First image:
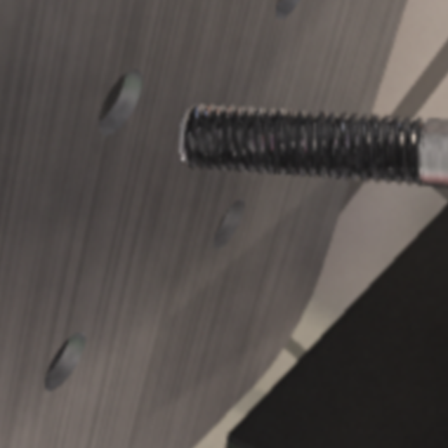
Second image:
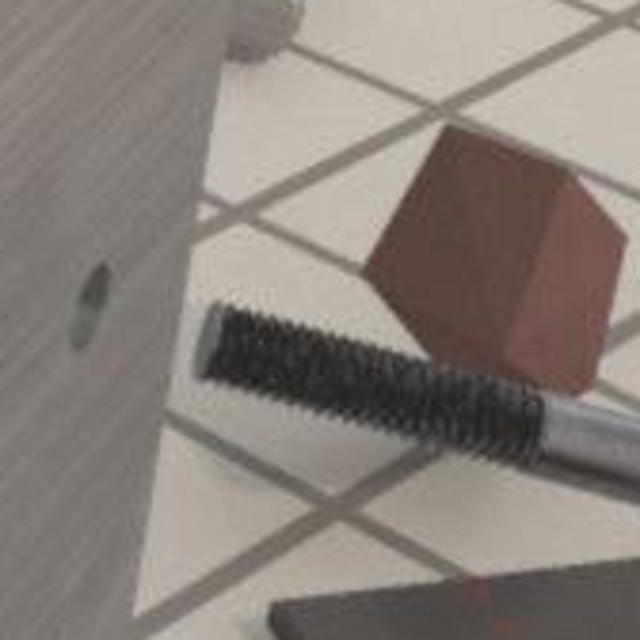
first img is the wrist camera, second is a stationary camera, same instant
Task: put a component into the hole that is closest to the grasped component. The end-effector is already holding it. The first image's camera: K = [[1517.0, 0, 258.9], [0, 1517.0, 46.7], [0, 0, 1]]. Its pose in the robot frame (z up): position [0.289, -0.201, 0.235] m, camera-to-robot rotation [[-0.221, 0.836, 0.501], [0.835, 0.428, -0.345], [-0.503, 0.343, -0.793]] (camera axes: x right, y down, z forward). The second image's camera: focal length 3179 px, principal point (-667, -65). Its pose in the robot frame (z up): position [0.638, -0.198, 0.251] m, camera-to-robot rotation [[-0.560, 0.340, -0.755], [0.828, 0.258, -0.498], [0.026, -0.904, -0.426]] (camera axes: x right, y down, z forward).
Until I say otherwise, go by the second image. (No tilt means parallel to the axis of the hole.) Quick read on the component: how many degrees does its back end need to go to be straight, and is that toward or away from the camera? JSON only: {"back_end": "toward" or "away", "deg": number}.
{"back_end": "toward", "deg": 23}
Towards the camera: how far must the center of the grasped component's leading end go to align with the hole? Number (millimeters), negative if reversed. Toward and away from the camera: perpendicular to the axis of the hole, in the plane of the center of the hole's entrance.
0.6
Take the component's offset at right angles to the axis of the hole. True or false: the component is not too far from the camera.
False
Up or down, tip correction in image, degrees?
Up 3°
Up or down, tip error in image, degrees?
Down 3°
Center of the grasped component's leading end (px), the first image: (191, 135)
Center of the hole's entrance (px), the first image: (121, 102)
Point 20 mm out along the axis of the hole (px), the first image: (256, 176)
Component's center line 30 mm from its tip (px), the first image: (434, 152)
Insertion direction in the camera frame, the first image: [-0.84, -0.43, 0.34]
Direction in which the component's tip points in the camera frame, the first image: [-0.93, -0.04, 0.36]
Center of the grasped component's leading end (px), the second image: (204, 339)
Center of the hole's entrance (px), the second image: (90, 309)
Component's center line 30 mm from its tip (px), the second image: (539, 434)
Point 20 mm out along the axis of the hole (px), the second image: (304, 380)
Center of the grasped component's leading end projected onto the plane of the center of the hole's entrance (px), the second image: (93, 302)
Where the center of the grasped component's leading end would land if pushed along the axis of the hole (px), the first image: (121, 97)
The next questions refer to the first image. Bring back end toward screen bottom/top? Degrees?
Toward screen bottom, 22°
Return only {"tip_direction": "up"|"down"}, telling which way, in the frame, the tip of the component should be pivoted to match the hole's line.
{"tip_direction": "up"}
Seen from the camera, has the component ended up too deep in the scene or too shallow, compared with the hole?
Too shallow
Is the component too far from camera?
No
